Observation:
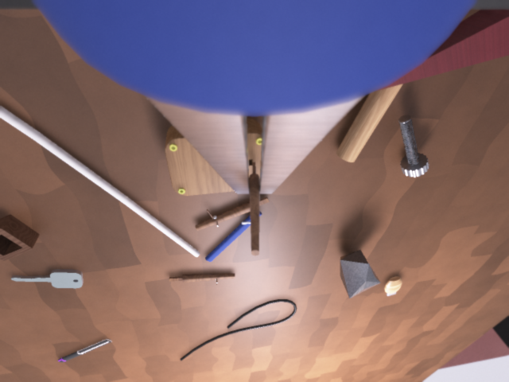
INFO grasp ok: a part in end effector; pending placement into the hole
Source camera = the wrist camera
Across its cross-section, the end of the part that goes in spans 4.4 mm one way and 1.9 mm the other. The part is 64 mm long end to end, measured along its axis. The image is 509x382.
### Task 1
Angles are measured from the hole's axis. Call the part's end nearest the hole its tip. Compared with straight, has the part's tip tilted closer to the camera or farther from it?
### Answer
Closer to the camera.
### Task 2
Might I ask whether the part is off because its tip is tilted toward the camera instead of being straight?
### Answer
Yes
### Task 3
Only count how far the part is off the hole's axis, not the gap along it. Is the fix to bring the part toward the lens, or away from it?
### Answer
Toward the lens, 1 mm.
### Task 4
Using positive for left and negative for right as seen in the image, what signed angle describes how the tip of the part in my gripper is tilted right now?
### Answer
-11°
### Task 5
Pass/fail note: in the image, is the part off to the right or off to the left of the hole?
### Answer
Off to the right
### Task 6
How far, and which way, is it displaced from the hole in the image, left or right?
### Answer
2 mm right
